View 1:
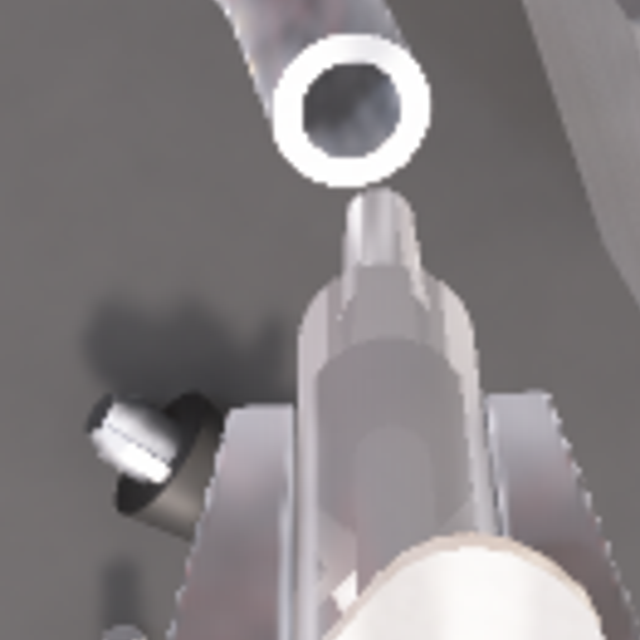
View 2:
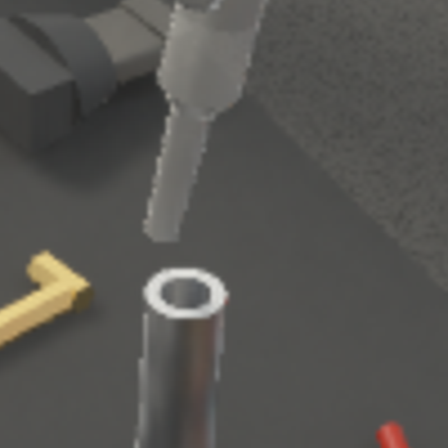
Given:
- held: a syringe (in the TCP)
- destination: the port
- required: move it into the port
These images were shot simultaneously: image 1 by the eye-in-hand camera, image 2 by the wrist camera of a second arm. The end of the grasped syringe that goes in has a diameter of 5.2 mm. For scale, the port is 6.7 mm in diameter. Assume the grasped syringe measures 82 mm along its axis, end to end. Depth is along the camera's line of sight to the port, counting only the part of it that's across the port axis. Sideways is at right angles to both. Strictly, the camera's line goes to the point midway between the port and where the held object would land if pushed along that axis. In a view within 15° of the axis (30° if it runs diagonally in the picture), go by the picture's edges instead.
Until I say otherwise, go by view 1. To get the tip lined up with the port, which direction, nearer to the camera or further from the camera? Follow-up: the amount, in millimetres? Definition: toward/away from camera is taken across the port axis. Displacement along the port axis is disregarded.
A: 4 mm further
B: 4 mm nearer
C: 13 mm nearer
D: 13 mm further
B

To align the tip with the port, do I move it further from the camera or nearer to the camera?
Nearer

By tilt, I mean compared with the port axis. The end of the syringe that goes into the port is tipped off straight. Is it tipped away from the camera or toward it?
away

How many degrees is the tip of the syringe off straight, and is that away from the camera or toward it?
8°, away from the camera

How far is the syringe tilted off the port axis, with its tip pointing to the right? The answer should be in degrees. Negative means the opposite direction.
7

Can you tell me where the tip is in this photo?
(379, 220)

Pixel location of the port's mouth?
(351, 110)

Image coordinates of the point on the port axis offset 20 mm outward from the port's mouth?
(410, 242)

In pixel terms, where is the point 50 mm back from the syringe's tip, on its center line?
(398, 573)

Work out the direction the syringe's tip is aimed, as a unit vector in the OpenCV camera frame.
[-0.04, -0.47, 0.88]

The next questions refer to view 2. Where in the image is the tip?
(160, 233)

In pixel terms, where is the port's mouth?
(185, 293)

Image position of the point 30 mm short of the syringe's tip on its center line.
(216, 20)

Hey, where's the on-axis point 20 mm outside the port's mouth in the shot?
(194, 164)

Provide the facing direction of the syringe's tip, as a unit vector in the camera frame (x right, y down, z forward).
[-0.17, 0.76, 0.62]

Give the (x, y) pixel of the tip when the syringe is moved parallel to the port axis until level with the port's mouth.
(157, 281)

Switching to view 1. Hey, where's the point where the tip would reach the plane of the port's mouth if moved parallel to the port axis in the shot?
(357, 170)
